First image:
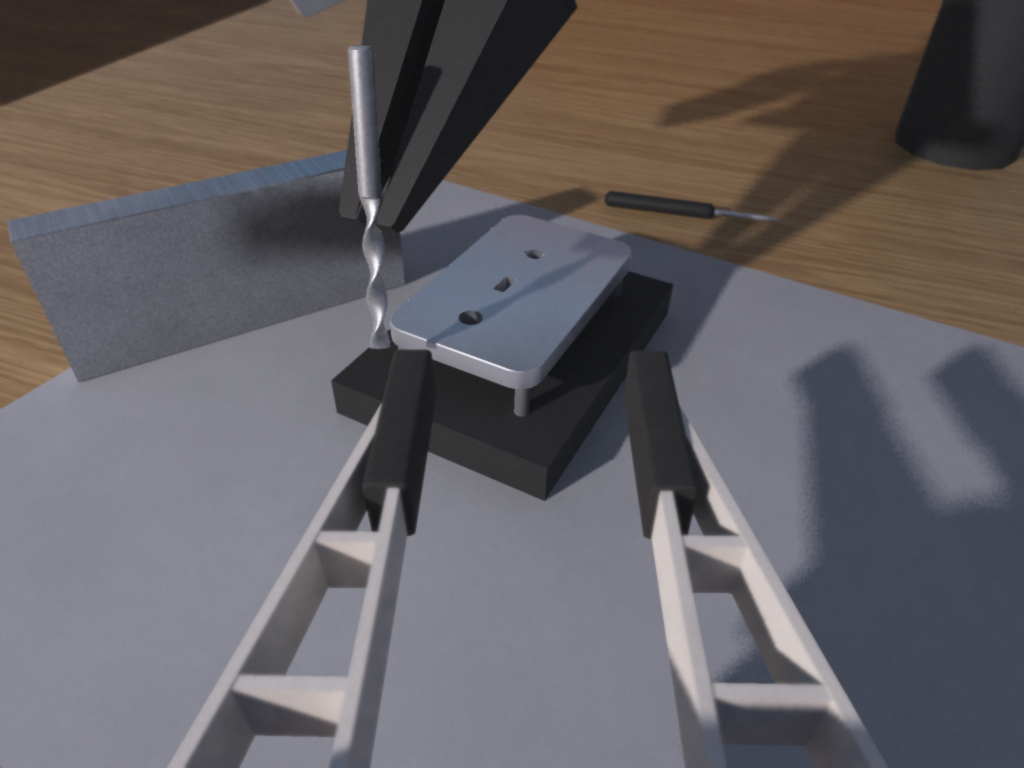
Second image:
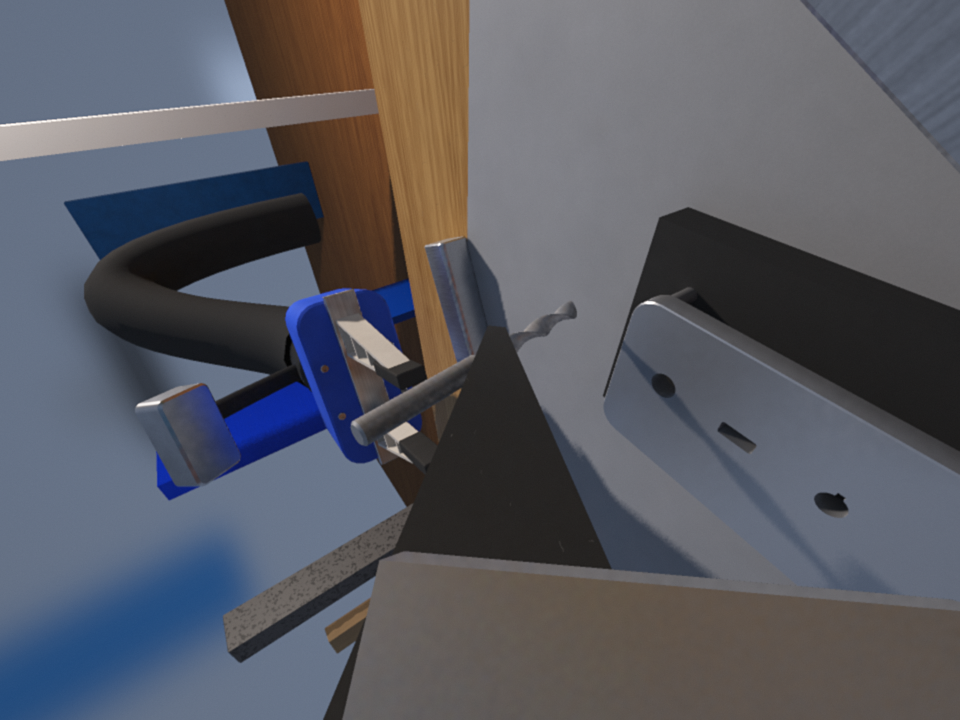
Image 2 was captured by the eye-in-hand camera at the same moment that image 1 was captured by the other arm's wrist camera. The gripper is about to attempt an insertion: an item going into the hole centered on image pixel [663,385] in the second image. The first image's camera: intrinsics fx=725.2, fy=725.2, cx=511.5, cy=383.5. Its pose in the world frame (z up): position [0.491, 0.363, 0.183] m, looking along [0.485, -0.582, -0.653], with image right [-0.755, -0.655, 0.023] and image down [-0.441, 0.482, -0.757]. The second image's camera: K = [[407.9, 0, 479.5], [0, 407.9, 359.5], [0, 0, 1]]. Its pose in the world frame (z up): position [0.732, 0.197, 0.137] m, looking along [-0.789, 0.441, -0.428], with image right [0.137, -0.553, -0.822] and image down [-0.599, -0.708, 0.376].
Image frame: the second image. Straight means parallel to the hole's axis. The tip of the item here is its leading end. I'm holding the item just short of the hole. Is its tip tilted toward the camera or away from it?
Away from the camera.
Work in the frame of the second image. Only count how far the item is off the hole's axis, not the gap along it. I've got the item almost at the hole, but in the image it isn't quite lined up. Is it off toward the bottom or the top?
top
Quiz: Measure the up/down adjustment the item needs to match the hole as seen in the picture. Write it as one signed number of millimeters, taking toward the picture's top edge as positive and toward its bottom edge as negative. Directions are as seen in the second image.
-36.0 mm
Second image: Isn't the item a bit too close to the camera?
No
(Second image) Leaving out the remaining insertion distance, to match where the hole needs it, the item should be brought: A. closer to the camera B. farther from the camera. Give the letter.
A
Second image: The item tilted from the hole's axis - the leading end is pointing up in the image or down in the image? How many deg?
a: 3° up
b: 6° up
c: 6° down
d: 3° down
b
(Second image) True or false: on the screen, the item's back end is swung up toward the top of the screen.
False
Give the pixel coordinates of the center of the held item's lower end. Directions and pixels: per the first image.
(379, 346)
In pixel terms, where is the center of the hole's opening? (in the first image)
(470, 317)
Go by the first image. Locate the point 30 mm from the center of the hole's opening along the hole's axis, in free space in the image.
(469, 240)
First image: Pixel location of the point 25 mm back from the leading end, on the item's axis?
(375, 270)
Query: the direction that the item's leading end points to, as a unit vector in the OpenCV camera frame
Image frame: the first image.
[-0.03, 0.87, 0.49]
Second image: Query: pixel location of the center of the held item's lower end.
(572, 309)
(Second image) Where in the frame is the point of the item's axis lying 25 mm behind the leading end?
(526, 336)
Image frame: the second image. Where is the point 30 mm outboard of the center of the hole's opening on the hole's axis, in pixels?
(596, 428)
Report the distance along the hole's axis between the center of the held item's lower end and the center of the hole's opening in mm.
7.2 mm
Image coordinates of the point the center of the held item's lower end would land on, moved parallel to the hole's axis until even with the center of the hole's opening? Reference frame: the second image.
(587, 302)
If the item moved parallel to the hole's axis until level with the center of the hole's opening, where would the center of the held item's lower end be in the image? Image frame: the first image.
(382, 364)
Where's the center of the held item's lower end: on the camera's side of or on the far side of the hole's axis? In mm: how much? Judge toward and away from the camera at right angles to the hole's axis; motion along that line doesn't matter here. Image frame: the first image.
22.7 mm to the camera's side
